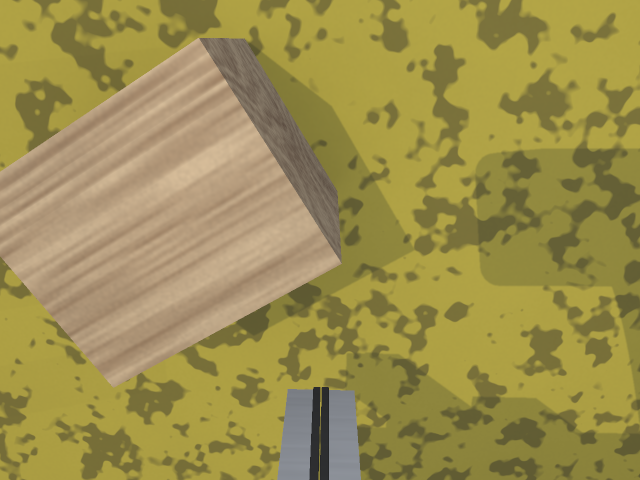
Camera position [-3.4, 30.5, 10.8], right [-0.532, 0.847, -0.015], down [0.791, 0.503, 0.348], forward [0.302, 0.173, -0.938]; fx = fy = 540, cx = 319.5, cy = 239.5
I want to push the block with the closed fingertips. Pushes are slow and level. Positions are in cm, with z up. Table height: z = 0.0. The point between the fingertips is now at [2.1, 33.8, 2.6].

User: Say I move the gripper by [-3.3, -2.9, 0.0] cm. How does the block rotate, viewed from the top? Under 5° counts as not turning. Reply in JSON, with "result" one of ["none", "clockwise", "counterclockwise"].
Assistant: {"result": "counterclockwise"}
